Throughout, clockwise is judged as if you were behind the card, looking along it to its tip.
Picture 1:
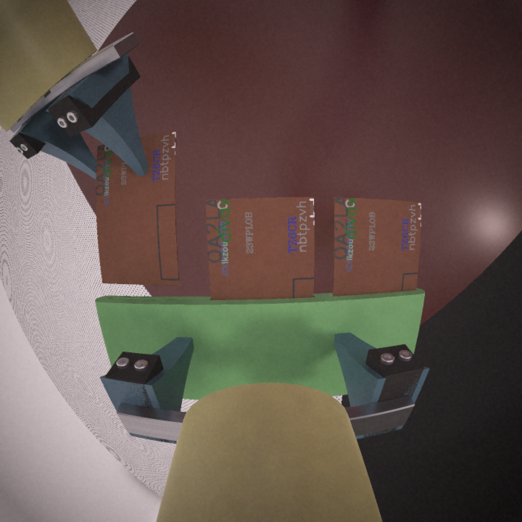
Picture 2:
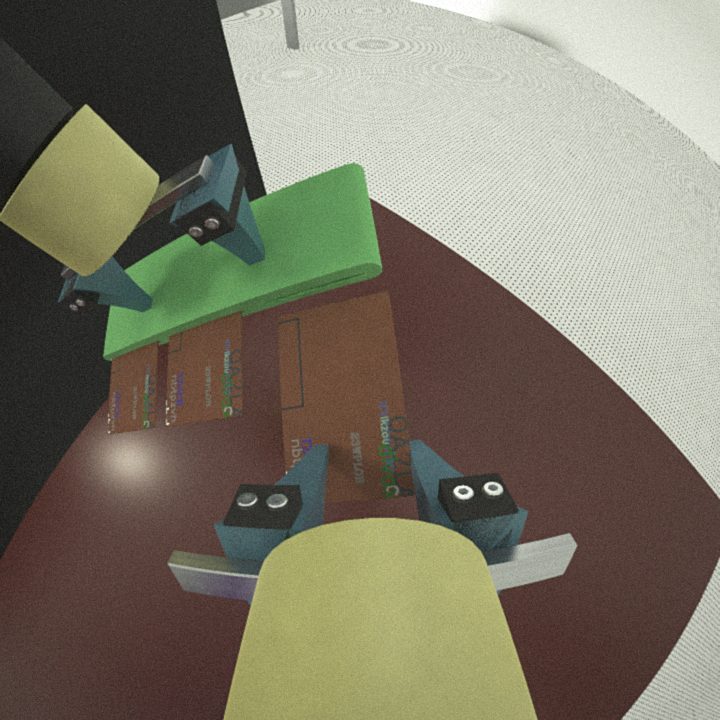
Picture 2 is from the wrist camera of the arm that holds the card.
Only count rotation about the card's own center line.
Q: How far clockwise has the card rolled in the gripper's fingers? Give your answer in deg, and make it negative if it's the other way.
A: -15.7

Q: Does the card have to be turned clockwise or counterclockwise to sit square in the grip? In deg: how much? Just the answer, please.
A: clockwise, 15.7°
